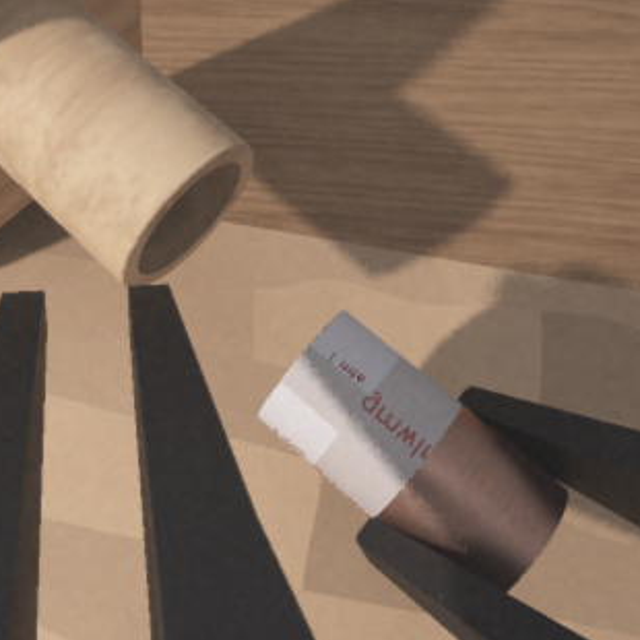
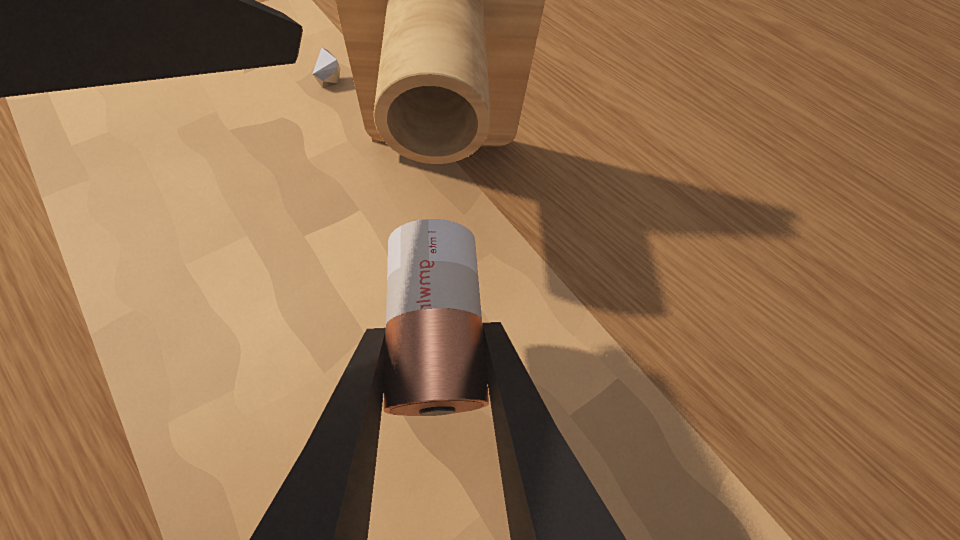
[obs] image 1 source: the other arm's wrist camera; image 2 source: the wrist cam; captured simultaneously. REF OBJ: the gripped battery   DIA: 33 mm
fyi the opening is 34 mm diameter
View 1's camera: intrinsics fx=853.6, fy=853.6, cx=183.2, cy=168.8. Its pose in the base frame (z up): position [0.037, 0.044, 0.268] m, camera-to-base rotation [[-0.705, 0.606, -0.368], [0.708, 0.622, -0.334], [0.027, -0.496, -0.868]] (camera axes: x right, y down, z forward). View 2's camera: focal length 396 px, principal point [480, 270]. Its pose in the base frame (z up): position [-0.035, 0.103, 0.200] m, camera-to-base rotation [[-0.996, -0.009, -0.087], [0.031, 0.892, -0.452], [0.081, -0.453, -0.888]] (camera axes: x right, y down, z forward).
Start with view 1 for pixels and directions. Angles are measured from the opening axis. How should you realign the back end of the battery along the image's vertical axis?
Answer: Tilt it down
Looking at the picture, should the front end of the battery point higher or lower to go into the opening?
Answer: higher
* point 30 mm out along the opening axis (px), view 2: [431, 188]
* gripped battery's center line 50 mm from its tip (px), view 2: [436, 373]
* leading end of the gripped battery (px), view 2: [432, 242]
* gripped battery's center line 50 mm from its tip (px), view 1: [477, 512]
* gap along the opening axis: 38 mm
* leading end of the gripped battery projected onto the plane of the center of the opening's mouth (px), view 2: [434, 165]
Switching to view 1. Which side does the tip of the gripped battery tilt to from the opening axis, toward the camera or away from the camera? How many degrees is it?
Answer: toward, 1°
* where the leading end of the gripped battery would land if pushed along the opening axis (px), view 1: [187, 258]
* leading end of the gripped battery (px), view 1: [300, 362]
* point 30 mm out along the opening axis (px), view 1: [287, 306]
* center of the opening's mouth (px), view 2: [433, 124]
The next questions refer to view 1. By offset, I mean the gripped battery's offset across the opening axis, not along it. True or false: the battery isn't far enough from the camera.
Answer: False
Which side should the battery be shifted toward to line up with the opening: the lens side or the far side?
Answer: the lens side
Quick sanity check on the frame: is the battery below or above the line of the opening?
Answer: Below
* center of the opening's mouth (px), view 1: [190, 219]
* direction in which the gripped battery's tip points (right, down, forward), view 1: [-0.74, -0.59, 0.31]
